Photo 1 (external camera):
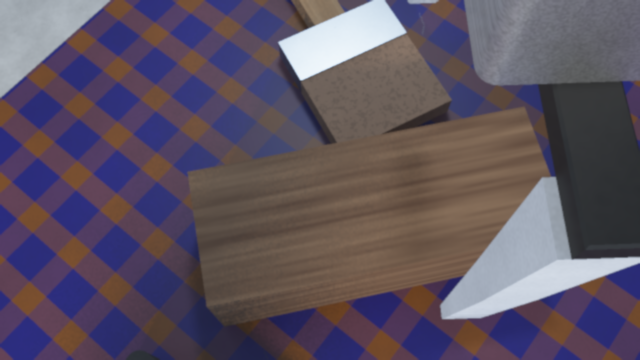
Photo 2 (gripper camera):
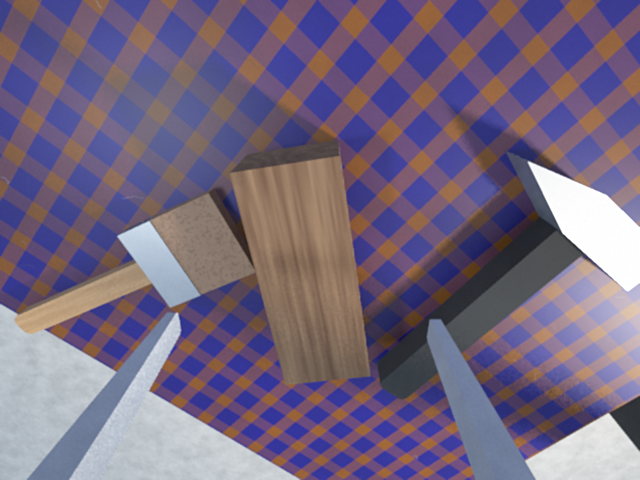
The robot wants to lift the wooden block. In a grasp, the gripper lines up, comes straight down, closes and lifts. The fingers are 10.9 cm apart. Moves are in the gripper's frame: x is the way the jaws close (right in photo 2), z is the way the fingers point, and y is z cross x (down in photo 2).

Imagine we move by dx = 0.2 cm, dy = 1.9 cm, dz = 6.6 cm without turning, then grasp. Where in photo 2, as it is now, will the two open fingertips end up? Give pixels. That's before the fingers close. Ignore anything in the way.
(225, 282) and (402, 286)

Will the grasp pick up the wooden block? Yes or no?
Yes
